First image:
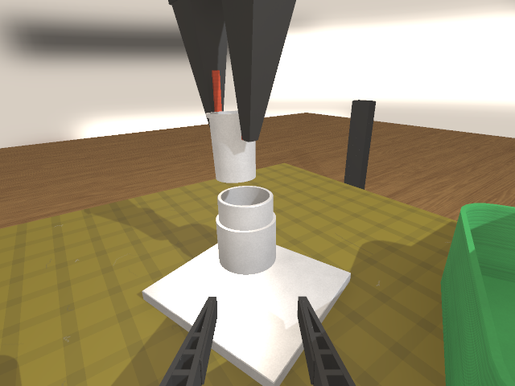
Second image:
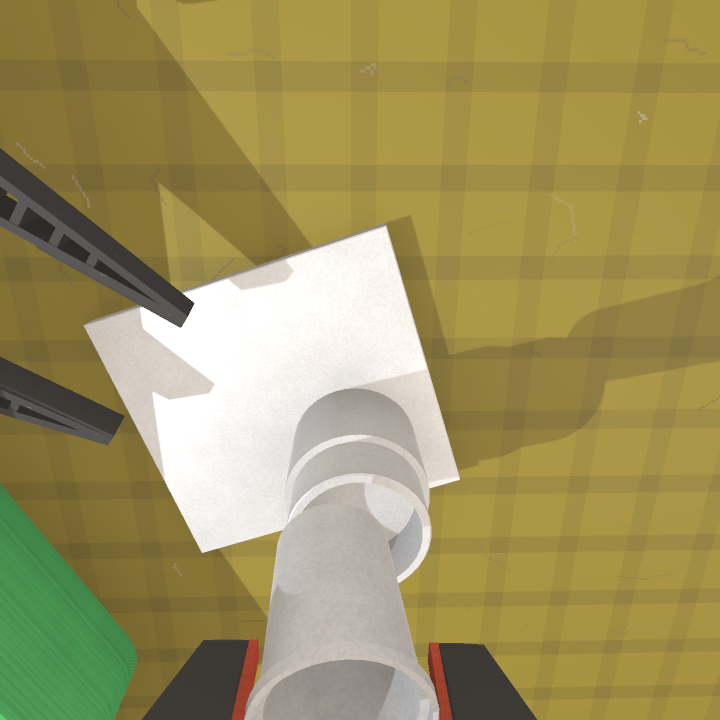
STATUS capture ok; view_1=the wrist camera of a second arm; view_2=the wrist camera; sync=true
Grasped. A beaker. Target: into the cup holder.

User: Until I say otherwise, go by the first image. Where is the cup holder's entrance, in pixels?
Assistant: [245, 195]

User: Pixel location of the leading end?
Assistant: [236, 177]

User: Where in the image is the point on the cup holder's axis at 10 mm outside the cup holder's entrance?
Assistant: [244, 180]

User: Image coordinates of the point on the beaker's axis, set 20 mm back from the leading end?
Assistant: [233, 142]

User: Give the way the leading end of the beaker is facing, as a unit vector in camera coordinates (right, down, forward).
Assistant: [0.04, 0.94, 0.33]

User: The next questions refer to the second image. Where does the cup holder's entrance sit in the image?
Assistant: [359, 537]

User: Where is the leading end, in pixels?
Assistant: [333, 550]

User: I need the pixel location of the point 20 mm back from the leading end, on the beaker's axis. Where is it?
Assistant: [337, 629]

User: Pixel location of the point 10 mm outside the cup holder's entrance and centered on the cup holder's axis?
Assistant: [360, 566]

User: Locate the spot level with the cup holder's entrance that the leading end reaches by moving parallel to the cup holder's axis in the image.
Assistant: [334, 503]

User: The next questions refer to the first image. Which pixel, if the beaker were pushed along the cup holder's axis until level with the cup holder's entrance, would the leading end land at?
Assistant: [237, 202]

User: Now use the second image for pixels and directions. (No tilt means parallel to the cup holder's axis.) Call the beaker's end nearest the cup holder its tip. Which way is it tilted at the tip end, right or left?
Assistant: left

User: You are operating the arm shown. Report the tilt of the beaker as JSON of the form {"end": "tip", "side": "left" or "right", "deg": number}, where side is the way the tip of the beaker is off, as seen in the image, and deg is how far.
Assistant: {"end": "tip", "side": "left", "deg": 3.1}

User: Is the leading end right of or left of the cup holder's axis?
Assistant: left

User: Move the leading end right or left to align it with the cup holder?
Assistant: right

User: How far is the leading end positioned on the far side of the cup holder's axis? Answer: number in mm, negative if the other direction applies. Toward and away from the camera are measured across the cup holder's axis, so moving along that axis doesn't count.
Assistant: -9.8

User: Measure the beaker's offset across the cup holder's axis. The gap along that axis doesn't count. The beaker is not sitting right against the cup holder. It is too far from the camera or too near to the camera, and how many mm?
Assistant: Too near to the camera, by 9.8 mm.
